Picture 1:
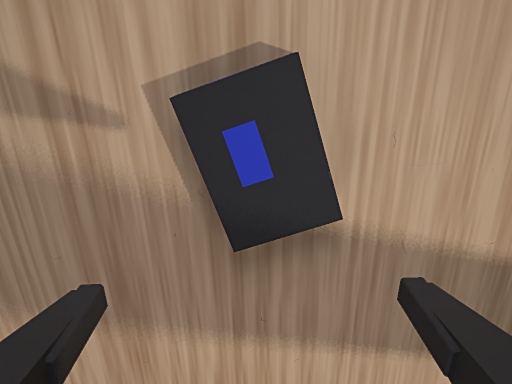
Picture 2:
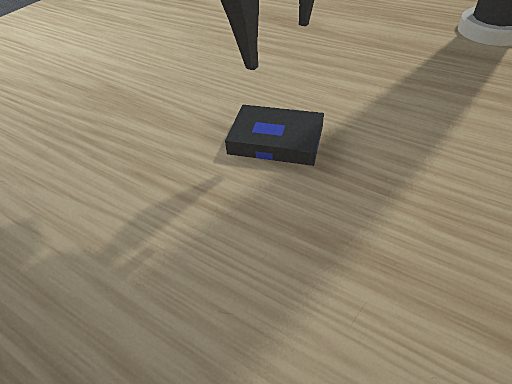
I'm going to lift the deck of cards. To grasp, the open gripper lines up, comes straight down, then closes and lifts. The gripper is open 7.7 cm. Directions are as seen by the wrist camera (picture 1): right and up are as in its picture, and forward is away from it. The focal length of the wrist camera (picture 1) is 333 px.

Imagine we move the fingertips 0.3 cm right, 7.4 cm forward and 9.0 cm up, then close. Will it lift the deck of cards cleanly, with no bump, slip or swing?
No

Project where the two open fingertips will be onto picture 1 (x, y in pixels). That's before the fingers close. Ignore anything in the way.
(181, 61) and (339, 59)

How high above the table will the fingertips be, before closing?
0.5 cm
